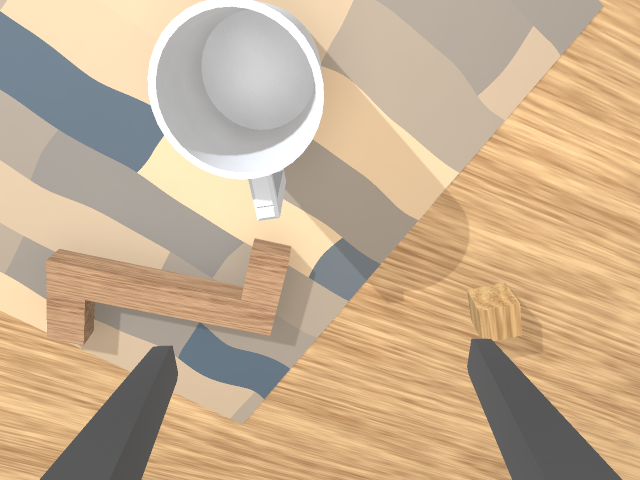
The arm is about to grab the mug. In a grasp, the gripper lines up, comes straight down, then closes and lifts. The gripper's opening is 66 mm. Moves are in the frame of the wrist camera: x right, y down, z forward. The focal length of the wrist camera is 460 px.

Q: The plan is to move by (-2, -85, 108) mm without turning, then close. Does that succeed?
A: Yes
